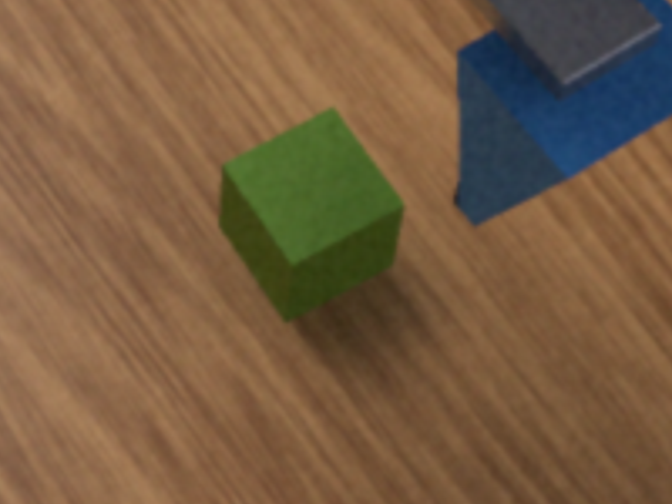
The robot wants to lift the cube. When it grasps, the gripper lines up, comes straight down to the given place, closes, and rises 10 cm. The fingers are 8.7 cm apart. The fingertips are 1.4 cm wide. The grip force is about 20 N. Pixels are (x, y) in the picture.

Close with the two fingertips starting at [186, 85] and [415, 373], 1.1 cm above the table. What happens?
It's held firmly, and lifts cleanly.
